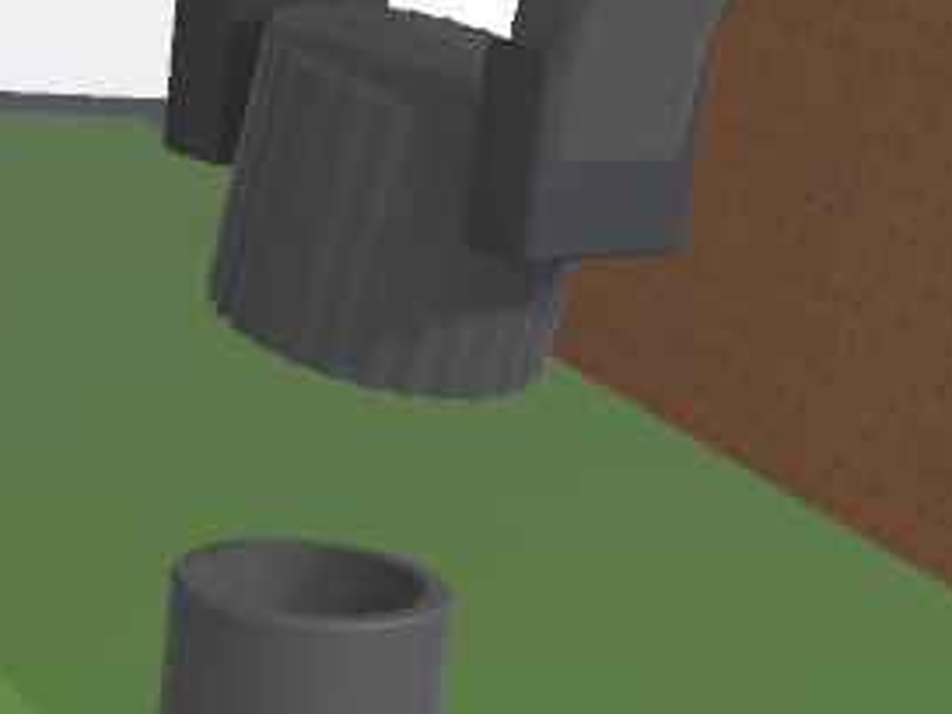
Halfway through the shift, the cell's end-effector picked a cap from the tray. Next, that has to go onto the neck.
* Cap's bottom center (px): (376, 323)
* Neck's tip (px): (312, 578)
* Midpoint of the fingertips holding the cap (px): (414, 199)
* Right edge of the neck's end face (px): (447, 592)
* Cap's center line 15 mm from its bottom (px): (413, 180)
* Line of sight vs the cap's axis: 69°
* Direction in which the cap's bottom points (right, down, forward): [-0.27, 0.88, 0.40]
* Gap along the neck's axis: 28.0 mm
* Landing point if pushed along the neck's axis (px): (348, 596)
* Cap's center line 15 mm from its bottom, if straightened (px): (392, 171)
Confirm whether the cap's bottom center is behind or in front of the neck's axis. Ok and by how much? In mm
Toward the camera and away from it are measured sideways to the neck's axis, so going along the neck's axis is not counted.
4.9 mm in front
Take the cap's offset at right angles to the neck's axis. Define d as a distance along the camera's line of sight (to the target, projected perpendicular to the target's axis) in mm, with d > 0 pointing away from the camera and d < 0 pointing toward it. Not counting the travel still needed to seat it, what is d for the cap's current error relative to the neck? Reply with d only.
-4.9
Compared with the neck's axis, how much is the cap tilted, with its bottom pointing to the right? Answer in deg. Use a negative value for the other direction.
-8
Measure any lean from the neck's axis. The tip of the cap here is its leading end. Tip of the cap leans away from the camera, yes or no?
Yes
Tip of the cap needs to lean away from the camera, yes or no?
No
